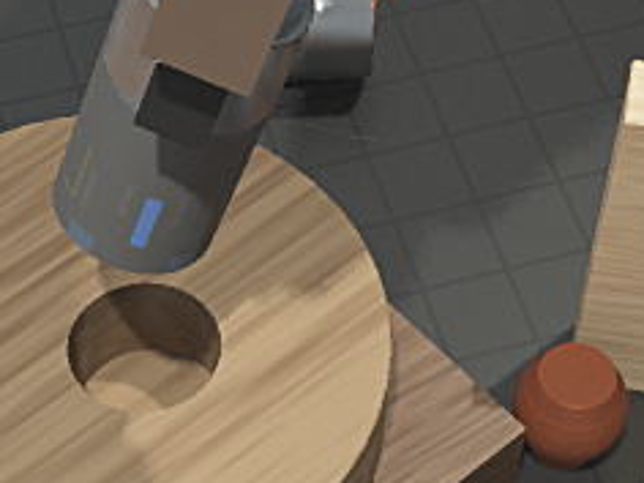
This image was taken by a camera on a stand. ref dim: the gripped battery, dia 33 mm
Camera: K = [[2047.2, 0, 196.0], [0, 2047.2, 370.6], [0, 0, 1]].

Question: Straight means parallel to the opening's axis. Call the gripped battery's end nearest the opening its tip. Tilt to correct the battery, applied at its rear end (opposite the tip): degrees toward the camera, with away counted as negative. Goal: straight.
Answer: 4°
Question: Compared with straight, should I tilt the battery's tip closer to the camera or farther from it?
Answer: Farther from the camera.
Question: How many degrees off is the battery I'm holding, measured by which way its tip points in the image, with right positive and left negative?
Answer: -19°
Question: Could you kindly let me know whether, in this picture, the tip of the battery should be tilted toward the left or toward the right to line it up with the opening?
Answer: The tip should be tilted toward the right.
